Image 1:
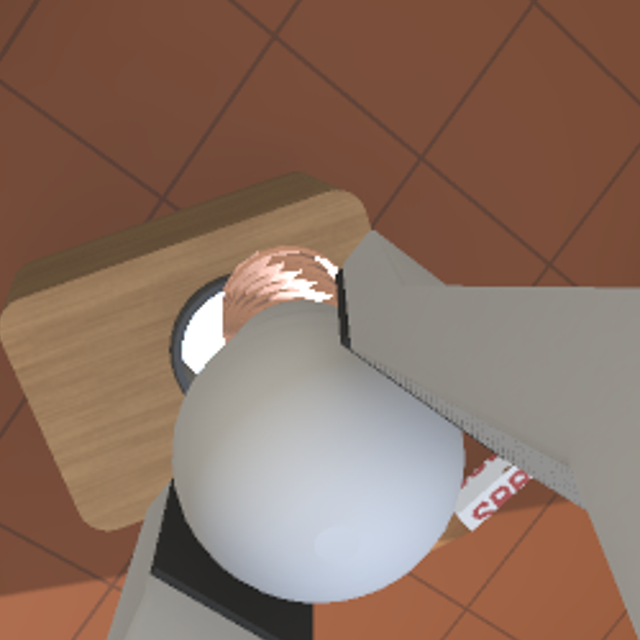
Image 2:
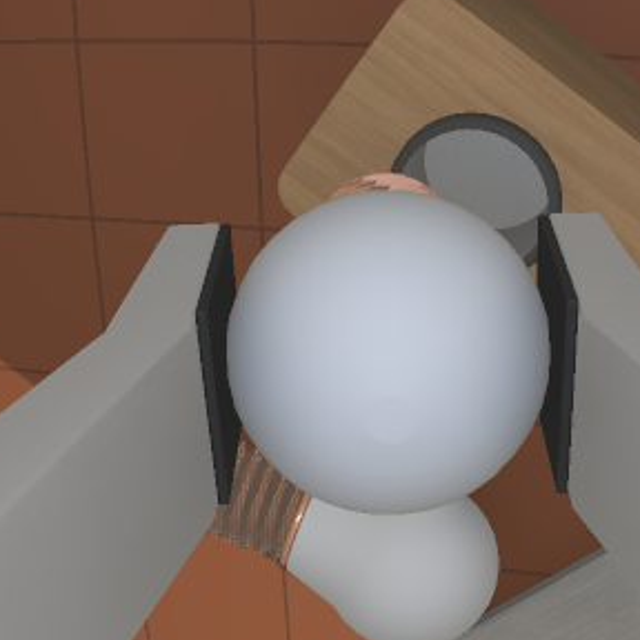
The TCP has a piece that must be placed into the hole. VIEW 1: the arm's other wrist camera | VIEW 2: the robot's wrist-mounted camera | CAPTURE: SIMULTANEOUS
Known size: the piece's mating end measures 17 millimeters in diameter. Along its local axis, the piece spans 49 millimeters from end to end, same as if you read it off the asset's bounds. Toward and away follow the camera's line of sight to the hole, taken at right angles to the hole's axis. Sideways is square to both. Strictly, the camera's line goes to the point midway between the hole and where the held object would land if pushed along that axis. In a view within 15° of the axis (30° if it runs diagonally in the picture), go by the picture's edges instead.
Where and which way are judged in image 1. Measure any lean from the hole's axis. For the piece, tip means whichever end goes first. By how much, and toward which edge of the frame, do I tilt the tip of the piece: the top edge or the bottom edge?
13° toward the bottom edge

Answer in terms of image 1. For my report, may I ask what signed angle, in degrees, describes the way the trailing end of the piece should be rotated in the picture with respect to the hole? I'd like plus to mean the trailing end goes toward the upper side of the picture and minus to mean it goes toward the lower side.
+13°

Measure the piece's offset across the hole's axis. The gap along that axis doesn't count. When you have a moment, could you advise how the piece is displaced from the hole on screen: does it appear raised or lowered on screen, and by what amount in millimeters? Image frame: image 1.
Raised, 8.2 mm

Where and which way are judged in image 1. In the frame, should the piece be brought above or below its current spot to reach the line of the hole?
Below

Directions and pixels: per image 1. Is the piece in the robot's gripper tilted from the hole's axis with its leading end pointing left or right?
Right

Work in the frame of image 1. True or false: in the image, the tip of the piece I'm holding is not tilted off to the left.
True
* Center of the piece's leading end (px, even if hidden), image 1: [287, 305]
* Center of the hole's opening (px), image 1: [251, 353]
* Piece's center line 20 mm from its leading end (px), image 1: [303, 381]
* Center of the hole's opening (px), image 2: [472, 203]
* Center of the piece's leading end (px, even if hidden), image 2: [384, 240]
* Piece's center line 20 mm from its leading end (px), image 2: [386, 295]
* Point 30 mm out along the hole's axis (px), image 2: [423, 298]
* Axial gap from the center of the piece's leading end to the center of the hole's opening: 9.0 mm
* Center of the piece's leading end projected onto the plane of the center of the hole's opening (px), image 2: [401, 215]
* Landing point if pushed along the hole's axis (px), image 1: [275, 292]

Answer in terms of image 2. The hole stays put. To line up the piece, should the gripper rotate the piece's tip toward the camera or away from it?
Rotate the tip 10° toward the camera.

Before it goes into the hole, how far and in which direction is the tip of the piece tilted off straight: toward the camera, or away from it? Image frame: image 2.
10° away from the camera
